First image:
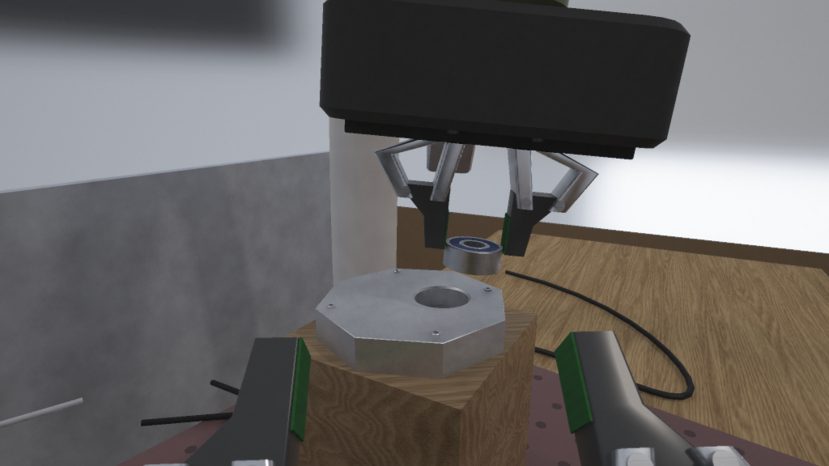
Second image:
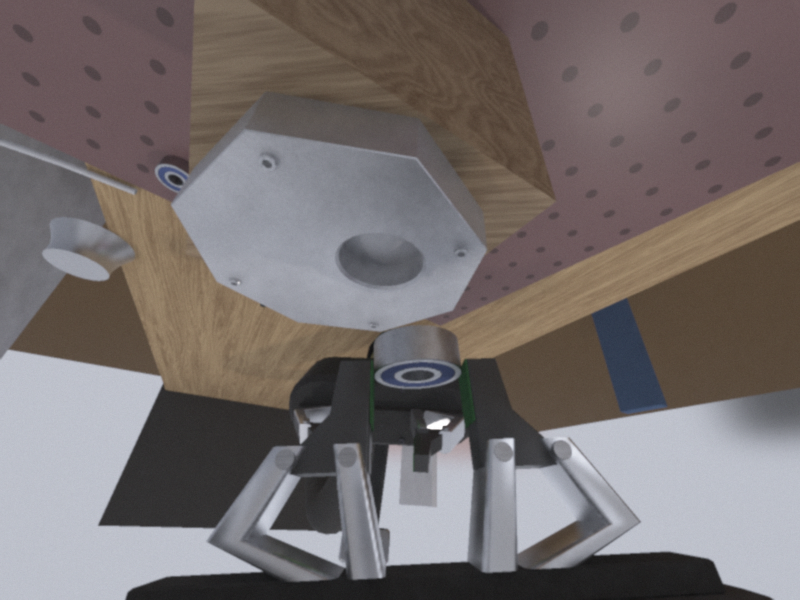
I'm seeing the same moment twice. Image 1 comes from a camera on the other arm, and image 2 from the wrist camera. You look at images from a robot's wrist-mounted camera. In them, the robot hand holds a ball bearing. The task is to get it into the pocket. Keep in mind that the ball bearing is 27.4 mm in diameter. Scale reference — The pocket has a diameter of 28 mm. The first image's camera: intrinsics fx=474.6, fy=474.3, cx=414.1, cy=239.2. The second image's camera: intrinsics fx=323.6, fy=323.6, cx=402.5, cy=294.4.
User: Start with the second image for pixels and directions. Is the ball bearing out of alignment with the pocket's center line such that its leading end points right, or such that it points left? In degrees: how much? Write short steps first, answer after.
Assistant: Leading end at [415, 344]
10 mm back along its center line: [417, 373]
If it were straight, that would be at [414, 373]
The difference has a component of 2.8 px right
At about 3.2 px/mm, that's 2.8 / 3.2 = 0.9 mm
Its tail end leans asin(0.9 / 10) = 5° that way, so its leading end points left
Answer: Left, 5°

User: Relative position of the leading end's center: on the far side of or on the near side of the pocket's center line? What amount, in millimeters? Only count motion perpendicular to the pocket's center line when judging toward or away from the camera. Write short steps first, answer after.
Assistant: The second image: leading end at [415, 344], pocket at [380, 264]
The first image: leading end at [471, 265], pocket at [441, 296]
Let g be the gap along the axis, d the offset away from the second image's camera, and s the offset to the right in the second image
s ≈ 13.4 mm
In the second image it looks 24.5 mm out along the axis: 0.79 g + 0.61 d - 0.05 s = 24.5
In the first image it looks 15.0 mm out along the axis: 0.93 g - 0.38 d + 0.01 s = 15.0
Solving: g = 21.5 mm, d = 13.4 mm
Answer: Far side, 13.4 mm

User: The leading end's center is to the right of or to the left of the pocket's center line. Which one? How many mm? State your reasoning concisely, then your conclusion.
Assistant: Leading end at [415, 344], pocket at [380, 264]
Gap along the axis ≈ 21.5 mm
Pushed straight in, it lands at [417, 289]
Its miss has a component of 38.7 px right
Scale that way ≈ 2.88 px/mm
Offset = 38.7 / 2.88 = 13.4 mm
Answer: Right, 13.4 mm
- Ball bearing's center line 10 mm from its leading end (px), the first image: [474, 245]
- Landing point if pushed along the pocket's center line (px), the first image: [469, 307]
